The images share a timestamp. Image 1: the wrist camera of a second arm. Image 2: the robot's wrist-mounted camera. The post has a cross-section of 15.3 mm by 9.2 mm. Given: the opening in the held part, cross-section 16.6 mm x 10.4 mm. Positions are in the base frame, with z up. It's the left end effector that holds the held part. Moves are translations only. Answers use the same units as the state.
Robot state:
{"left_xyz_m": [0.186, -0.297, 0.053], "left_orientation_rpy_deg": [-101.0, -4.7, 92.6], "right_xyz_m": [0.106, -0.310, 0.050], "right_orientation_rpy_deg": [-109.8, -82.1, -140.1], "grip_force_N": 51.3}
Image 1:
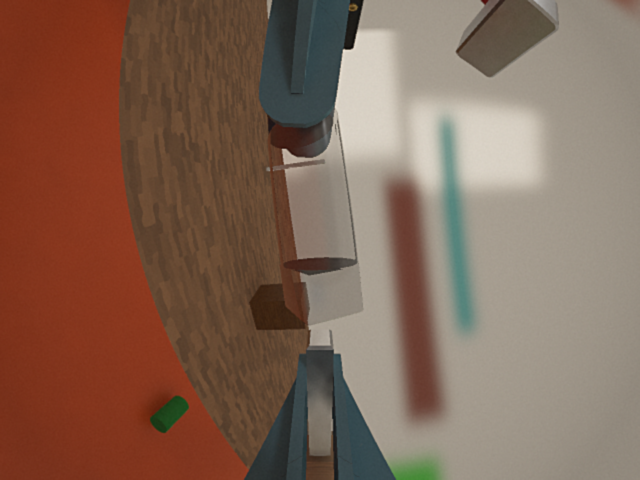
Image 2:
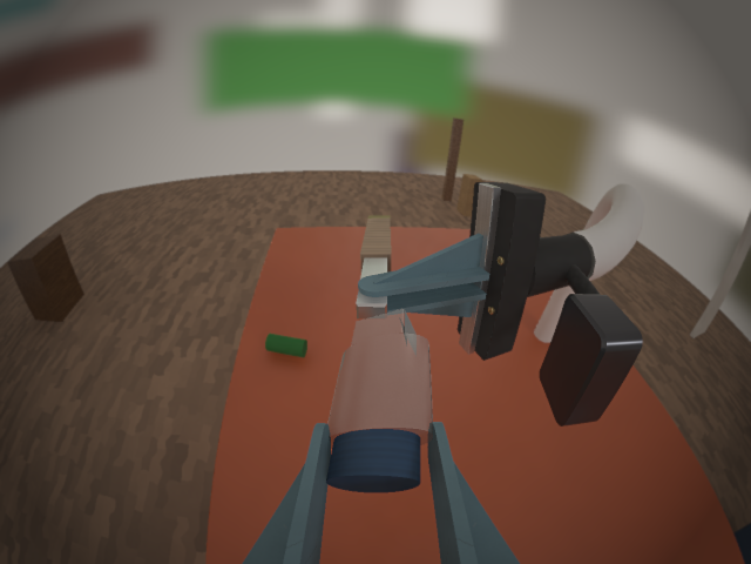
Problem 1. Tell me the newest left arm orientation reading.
[-101.0, -4.7, 92.6]
